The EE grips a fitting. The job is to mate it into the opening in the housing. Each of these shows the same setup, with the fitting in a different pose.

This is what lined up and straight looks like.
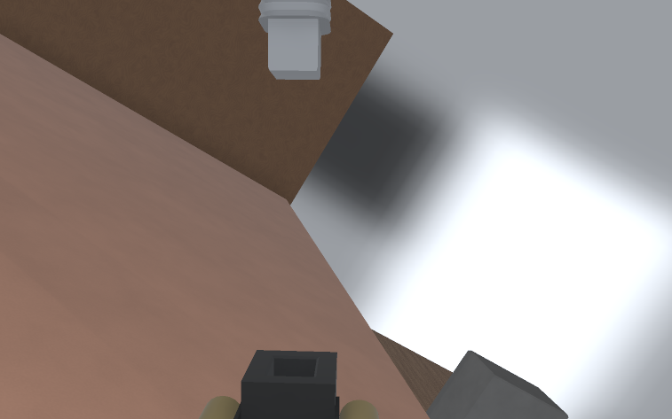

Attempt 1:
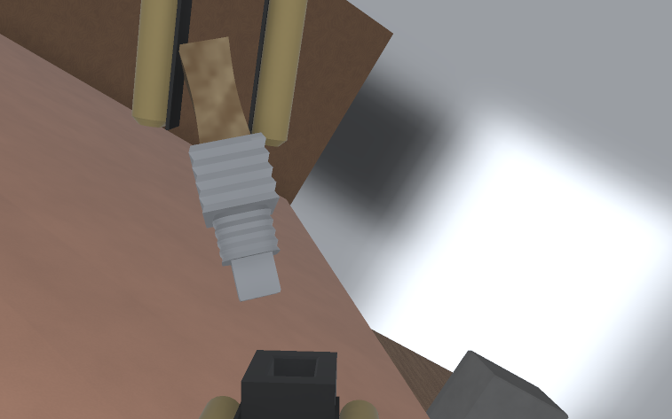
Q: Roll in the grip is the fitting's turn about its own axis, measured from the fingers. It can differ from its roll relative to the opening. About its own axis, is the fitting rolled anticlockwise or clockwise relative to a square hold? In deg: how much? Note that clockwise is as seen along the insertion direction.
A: Anticlockwise, 2.0°

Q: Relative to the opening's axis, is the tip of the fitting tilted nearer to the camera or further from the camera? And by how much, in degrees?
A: Nearer, 12.0°

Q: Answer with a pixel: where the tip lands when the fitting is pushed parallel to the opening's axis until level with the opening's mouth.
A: (259, 346)

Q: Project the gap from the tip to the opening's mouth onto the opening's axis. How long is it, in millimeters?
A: 12.9 mm
